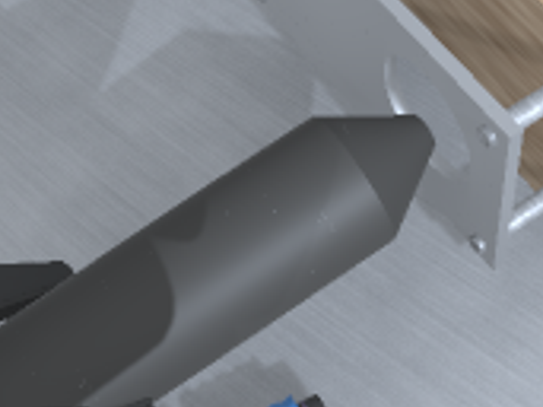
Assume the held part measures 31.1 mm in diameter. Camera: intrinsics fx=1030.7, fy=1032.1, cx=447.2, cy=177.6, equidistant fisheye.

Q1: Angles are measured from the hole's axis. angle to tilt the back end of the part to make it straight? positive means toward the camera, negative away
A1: +7°
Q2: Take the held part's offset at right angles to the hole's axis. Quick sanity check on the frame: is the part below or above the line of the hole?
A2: Below
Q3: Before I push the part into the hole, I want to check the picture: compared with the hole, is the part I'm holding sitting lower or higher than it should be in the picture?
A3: lower
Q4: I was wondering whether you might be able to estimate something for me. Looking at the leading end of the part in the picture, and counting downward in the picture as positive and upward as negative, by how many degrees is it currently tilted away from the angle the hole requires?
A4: -2°
